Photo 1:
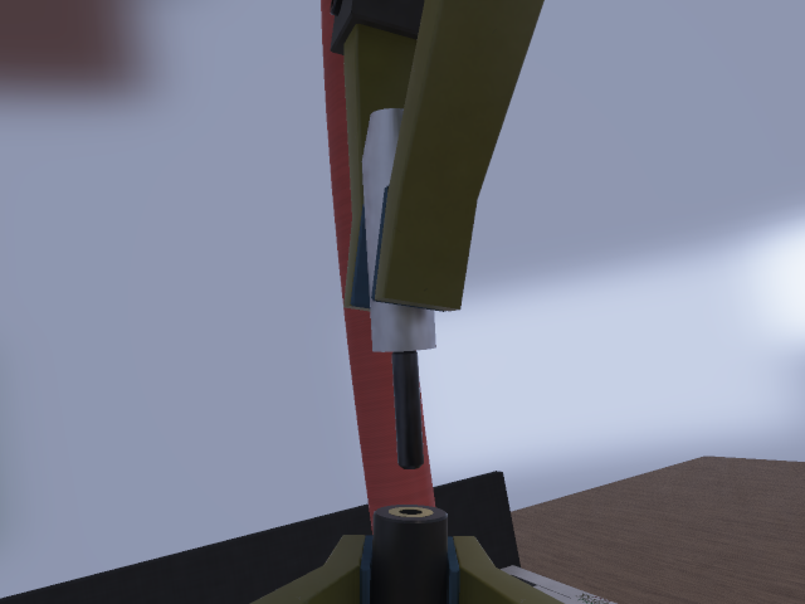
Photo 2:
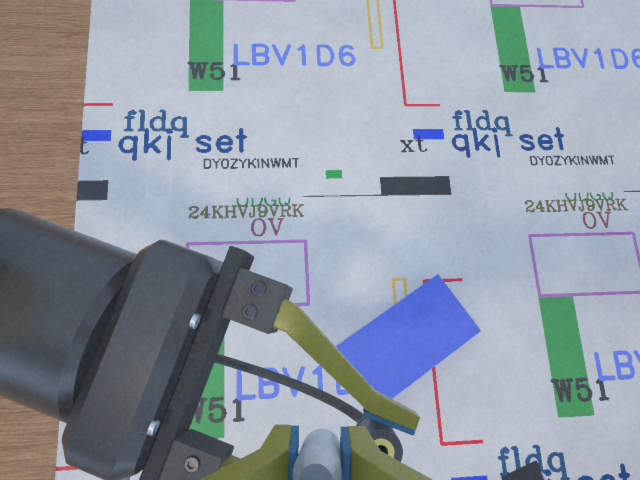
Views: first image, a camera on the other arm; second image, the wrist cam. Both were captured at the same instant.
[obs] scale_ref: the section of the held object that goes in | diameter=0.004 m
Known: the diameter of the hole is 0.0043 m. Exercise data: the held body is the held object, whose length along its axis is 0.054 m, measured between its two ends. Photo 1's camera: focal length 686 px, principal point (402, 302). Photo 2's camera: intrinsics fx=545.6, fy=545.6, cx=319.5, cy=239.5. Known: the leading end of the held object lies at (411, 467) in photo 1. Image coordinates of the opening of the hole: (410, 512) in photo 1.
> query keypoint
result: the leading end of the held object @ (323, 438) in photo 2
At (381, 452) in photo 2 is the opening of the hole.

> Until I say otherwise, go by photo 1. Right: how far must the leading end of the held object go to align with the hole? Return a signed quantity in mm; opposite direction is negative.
0.1
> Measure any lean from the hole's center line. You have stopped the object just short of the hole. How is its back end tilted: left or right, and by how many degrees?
Left, 4°
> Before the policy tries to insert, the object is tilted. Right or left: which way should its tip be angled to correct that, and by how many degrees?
Left, 4 degrees
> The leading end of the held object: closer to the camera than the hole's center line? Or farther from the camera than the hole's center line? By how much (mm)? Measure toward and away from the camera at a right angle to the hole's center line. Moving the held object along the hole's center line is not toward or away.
closer, 18.9 mm
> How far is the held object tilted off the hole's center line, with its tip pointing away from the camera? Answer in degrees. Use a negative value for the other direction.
4
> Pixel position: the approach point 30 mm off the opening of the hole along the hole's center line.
(414, 343)
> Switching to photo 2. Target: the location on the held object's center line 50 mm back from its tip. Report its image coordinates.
(316, 476)
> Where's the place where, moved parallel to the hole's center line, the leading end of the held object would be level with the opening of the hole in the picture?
(323, 429)
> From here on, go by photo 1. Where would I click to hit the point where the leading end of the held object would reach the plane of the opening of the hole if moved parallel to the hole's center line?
(409, 540)
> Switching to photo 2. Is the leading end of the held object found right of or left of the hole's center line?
left
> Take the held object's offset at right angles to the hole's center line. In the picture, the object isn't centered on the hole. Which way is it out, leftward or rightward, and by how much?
Leftward, 17.6 mm
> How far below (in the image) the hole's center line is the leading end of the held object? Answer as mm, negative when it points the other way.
-6.9
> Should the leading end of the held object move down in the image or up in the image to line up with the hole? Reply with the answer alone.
down
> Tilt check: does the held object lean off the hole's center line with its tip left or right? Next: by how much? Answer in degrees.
right, 2 deg
